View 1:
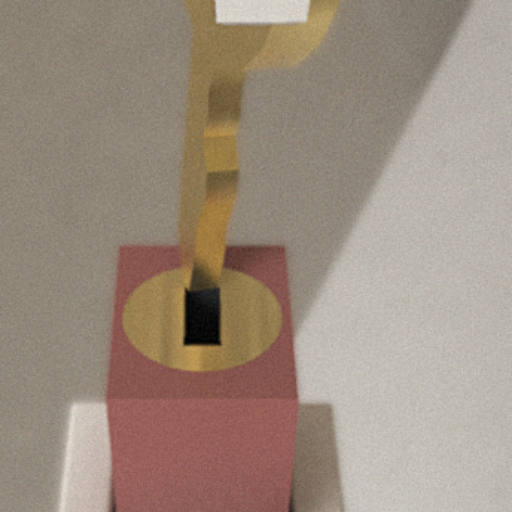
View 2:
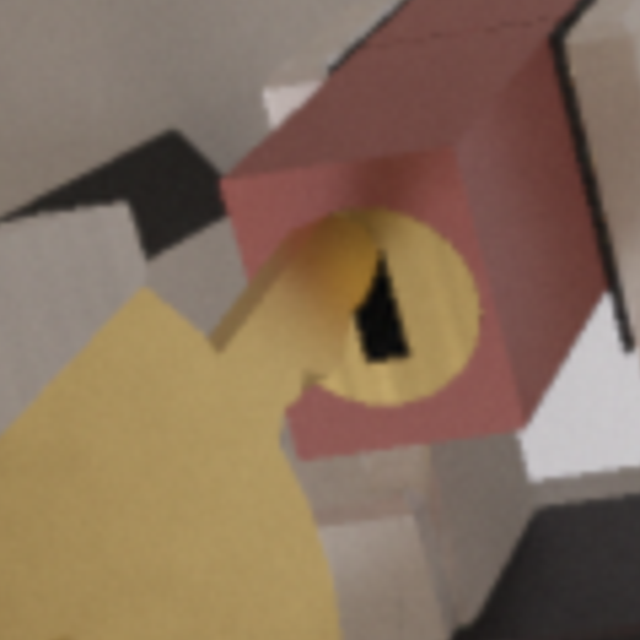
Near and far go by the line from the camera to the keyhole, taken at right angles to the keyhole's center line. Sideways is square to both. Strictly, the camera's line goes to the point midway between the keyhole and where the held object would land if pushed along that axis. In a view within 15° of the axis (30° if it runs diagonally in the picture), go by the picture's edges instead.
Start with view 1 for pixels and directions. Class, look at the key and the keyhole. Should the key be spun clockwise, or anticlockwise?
clockwise
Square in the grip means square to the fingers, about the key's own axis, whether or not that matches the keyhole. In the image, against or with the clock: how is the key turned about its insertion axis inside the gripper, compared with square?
against the clock
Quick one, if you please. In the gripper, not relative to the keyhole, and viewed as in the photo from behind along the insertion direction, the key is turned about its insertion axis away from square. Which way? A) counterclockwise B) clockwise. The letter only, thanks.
A
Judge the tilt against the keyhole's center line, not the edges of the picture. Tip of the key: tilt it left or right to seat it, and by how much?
Right by 5°
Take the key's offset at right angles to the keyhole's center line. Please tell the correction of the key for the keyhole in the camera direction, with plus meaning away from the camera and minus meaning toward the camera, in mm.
-4 mm
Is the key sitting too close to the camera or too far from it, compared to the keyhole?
Too far
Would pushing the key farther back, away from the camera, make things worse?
Yes
